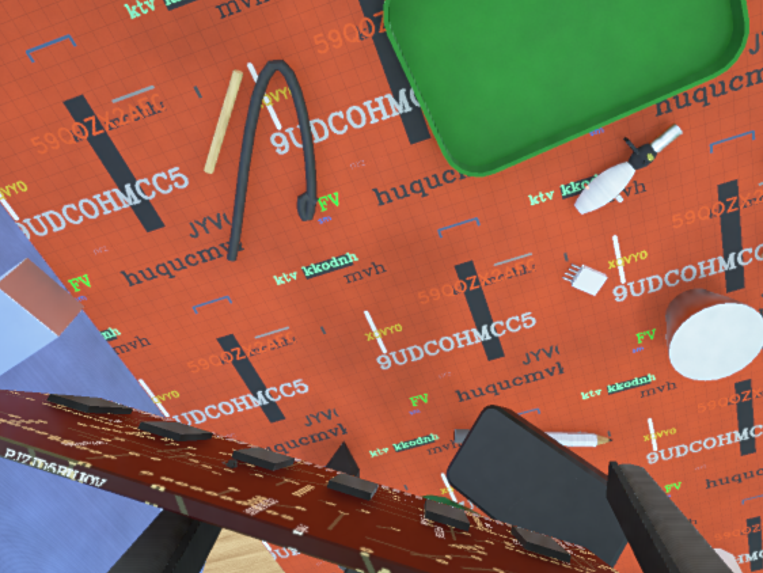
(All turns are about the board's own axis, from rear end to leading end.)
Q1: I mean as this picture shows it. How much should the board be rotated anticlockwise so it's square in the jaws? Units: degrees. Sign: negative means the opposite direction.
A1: +16
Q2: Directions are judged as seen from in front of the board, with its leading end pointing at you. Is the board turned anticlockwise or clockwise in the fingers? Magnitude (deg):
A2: Anticlockwise, 16°
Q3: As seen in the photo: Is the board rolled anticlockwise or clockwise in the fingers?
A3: Clockwise
